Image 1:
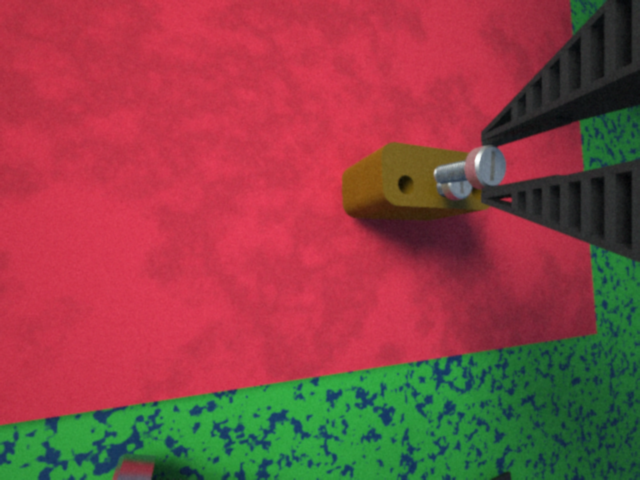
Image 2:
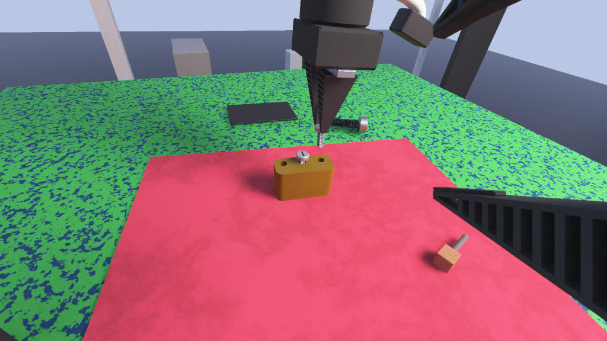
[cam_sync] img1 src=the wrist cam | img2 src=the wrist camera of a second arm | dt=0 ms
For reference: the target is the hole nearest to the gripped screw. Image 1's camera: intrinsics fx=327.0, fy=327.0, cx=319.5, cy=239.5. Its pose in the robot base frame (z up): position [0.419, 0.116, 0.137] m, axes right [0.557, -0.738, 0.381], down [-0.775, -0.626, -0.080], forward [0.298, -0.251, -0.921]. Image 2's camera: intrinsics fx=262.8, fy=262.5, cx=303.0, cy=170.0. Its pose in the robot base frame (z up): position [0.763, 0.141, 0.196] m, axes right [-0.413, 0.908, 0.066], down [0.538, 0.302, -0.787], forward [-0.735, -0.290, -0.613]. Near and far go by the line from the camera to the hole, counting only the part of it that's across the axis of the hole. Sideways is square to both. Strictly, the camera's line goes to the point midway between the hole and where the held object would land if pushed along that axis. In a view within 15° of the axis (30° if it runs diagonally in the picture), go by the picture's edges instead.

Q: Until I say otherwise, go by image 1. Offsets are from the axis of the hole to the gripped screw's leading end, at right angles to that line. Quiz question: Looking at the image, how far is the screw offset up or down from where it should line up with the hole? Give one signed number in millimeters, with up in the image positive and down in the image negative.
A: -1 mm
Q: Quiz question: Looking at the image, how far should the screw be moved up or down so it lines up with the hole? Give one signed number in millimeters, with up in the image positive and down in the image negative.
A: +1 mm
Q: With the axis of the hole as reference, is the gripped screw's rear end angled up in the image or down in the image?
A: Down
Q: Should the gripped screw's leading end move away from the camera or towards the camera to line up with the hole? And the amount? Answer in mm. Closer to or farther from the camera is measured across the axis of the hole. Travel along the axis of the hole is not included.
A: Towards, 2 mm
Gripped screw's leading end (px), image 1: [440, 174]
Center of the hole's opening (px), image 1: [406, 184]
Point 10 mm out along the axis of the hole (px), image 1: [420, 179]
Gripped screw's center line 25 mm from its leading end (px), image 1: [491, 166]
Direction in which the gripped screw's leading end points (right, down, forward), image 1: [-0.39, -0.06, 0.92]
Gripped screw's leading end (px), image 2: [320, 146]
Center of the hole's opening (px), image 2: [320, 159]
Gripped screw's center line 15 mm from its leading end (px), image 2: [320, 134]
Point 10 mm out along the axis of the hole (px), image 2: [321, 153]
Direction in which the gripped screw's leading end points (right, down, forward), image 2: [-0.02, 0.87, 0.50]
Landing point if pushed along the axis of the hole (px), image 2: [318, 159]
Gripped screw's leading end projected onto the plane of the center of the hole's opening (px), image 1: [410, 185]
